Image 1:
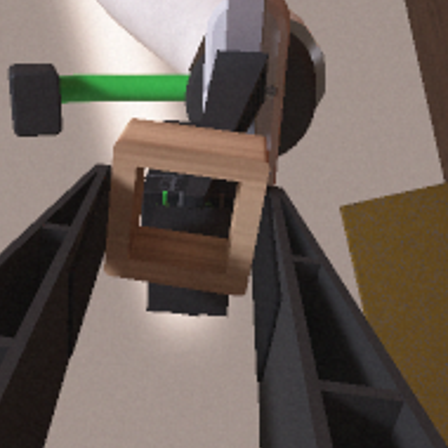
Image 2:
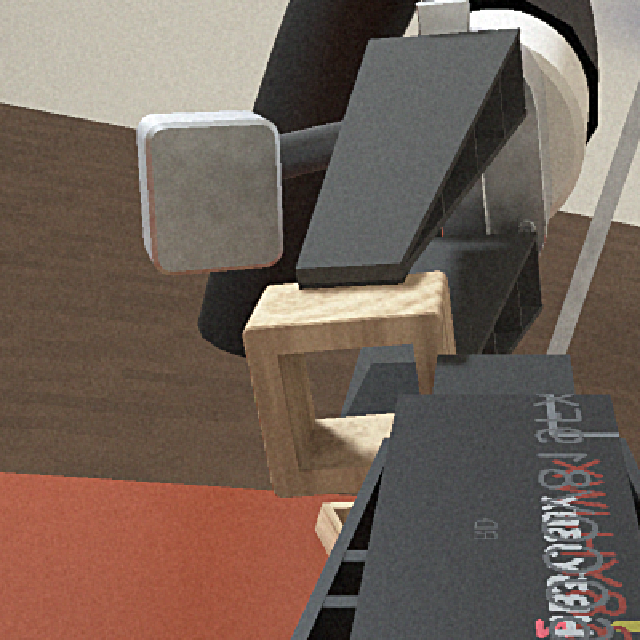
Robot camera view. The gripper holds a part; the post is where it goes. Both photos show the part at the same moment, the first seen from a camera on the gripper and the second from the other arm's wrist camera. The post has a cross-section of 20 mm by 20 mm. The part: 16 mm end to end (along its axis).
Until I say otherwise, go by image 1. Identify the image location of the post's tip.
(188, 278)

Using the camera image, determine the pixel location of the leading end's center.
(189, 191)

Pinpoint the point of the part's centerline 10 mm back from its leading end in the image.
(185, 209)

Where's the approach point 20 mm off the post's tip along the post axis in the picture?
(182, 326)

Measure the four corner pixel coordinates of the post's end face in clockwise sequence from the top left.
(147, 239), (232, 244), (227, 316), (146, 311)

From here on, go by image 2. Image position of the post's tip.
(503, 413)

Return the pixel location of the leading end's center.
(354, 409)

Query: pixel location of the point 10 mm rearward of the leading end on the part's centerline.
(362, 378)

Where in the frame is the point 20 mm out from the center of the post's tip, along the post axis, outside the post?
(503, 358)

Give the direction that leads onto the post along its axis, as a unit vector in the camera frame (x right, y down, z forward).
[-0.01, 0.33, -0.94]

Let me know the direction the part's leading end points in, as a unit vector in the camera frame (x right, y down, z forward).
[-0.01, 0.36, -0.93]

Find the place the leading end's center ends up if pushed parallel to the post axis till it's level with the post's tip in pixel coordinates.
(353, 411)

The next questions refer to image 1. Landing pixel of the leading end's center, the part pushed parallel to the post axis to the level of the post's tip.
(189, 190)

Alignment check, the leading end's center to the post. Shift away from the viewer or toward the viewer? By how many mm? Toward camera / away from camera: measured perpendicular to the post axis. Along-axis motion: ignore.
23 mm away

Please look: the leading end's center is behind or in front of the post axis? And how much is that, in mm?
23 mm in front

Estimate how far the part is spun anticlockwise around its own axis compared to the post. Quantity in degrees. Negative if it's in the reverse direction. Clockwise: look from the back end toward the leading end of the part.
-5

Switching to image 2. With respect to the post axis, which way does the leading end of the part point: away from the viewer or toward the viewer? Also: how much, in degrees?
2 degrees away

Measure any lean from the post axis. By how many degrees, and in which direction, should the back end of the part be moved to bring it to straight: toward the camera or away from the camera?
2°, away from the camera
